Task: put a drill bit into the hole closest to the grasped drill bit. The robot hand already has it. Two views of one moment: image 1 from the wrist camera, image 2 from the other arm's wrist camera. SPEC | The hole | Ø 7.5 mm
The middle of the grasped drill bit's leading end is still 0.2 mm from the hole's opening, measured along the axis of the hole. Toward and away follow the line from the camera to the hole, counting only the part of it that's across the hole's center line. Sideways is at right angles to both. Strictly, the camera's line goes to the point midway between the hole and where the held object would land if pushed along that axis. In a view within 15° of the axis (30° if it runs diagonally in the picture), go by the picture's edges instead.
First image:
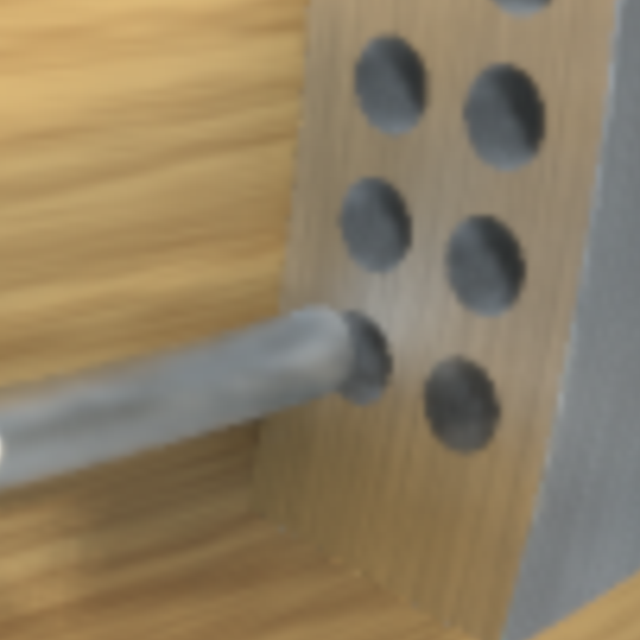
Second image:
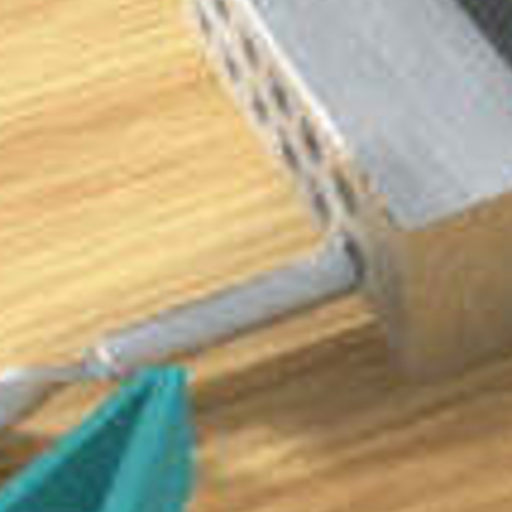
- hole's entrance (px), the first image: (356, 358)
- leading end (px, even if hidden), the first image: (326, 348)
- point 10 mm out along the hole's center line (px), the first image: (267, 390)
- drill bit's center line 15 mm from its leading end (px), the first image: (188, 389)
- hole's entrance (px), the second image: (352, 250)
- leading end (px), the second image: (352, 267)
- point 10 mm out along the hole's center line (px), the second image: (284, 277)
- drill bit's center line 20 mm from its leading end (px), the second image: (215, 319)
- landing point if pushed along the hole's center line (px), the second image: (354, 266)
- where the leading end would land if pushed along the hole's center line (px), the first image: (329, 347)

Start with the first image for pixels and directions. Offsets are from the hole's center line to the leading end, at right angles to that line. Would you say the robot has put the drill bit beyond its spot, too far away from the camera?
Yes

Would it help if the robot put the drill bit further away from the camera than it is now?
No

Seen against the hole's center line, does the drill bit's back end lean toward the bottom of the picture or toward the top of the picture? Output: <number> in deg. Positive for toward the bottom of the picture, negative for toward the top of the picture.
-2

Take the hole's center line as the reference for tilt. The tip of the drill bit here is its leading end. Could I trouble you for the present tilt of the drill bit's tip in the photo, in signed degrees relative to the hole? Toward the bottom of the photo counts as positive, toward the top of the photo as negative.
+2°

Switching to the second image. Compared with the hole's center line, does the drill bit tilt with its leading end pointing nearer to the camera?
yes

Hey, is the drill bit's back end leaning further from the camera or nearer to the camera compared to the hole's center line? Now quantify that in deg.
2 degrees further
